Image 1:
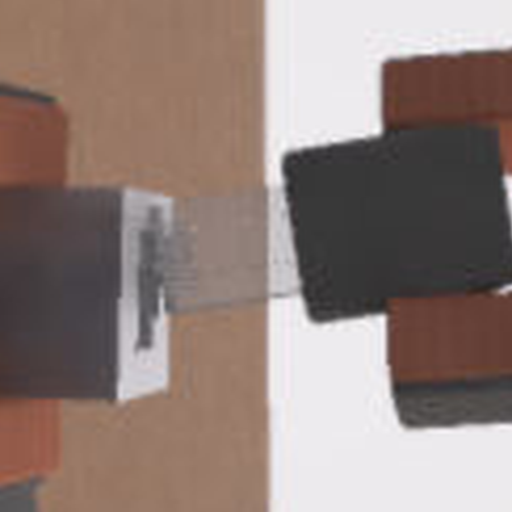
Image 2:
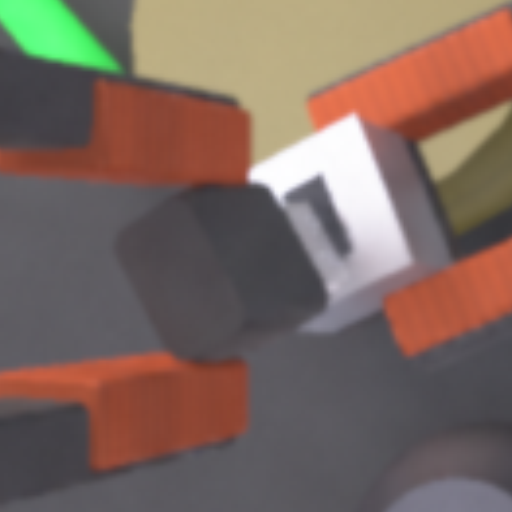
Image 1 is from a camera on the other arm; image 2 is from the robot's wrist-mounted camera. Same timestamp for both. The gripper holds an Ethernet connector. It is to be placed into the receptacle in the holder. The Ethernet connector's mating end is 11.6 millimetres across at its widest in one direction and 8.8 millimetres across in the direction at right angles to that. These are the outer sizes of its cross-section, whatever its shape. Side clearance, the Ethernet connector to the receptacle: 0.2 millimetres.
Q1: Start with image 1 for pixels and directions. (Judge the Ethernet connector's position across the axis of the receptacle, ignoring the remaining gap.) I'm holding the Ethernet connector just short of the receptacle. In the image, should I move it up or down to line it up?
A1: down

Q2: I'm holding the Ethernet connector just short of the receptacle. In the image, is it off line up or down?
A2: up

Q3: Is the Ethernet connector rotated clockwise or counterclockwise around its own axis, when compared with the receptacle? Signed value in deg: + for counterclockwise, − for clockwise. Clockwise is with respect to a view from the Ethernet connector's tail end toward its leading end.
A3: +5

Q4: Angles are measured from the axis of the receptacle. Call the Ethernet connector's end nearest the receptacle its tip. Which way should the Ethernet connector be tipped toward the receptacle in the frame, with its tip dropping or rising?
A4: rising

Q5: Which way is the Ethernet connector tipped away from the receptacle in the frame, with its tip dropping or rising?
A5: dropping

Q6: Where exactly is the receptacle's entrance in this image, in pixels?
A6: (146, 293)

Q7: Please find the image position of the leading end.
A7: (162, 259)

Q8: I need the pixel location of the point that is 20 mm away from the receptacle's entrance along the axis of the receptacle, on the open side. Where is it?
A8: (334, 300)

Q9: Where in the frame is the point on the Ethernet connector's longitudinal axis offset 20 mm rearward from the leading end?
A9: (346, 229)

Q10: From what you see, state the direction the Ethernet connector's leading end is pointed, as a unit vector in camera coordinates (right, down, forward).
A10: [-0.97, 0.16, 0.16]

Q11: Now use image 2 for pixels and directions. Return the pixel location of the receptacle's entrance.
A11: (316, 221)

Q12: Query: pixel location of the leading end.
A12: (310, 252)

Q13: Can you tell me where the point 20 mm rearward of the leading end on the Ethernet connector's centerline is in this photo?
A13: (245, 266)

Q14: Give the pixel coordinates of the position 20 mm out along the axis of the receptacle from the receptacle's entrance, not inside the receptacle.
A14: (242, 203)

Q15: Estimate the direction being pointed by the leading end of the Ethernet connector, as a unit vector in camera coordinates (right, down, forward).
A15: [0.30, -0.10, 0.95]

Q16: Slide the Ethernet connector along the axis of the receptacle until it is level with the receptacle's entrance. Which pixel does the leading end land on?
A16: (313, 253)

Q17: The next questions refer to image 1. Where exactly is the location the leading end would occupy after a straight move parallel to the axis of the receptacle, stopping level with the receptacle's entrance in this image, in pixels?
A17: (151, 259)

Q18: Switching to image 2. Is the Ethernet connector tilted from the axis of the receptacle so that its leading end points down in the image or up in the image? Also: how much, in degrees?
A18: 9° up

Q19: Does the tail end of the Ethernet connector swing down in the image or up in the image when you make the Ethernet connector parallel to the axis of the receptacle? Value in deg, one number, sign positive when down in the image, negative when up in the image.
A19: -9
